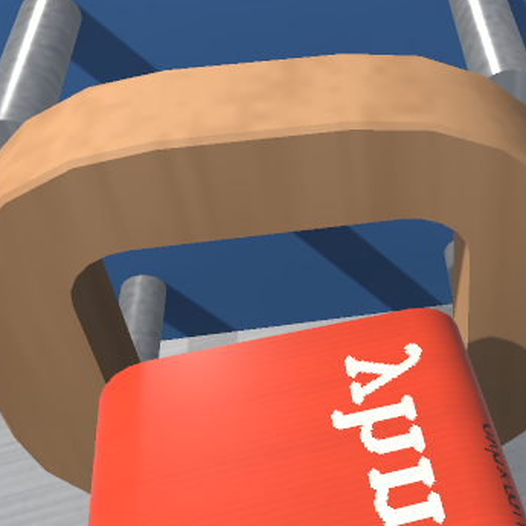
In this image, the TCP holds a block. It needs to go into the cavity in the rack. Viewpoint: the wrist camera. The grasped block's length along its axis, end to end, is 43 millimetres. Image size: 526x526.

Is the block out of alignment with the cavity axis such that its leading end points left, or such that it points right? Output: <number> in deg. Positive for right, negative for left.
-5
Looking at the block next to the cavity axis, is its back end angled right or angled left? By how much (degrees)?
Right, 5°
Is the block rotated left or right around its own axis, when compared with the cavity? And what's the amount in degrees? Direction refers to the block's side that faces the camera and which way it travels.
Right, 1°
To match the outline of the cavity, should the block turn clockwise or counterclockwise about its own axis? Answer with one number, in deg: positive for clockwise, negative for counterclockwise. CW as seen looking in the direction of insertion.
-1
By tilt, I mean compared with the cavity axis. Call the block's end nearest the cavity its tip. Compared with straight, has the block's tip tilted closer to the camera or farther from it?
Farther from the camera.
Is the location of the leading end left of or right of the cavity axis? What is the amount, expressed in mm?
Right, 1 mm
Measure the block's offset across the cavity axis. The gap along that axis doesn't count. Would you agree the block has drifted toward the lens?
No
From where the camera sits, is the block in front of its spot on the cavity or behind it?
behind
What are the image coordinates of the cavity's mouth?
(290, 354)
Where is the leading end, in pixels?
(298, 447)
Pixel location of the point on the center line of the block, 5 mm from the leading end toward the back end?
(305, 504)
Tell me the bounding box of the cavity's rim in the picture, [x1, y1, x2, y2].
[52, 210, 471, 470]
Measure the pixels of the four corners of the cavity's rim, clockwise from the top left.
(52, 259), (471, 210), (465, 424), (142, 470)
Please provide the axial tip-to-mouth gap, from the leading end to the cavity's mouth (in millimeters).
6 mm
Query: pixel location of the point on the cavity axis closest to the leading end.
(291, 418)
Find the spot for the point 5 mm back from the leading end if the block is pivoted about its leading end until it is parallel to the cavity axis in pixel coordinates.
(299, 510)
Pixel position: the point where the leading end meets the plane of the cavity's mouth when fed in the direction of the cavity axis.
(296, 384)
